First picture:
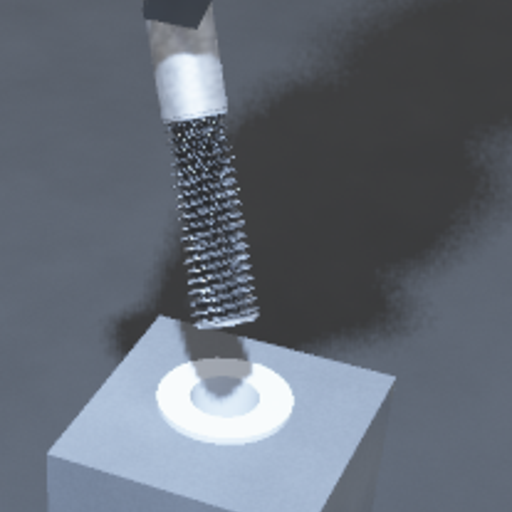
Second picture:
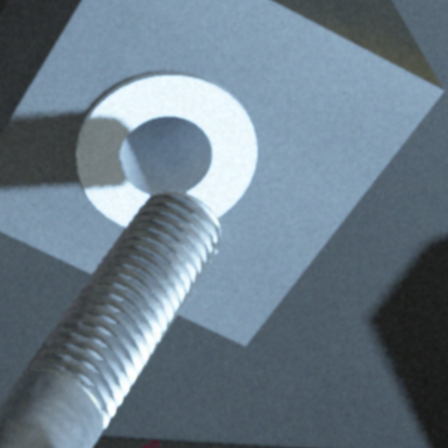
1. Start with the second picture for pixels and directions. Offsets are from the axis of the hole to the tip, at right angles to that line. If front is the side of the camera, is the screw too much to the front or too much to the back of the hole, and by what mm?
Too much to the back, 1.0 mm.
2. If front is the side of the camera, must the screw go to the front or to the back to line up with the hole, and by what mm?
To the front, 1.0 mm.
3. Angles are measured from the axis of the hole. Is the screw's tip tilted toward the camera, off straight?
Yes.
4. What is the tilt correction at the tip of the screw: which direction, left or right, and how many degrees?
Left, 29°
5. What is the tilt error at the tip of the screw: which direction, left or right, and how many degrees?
Right, 29°
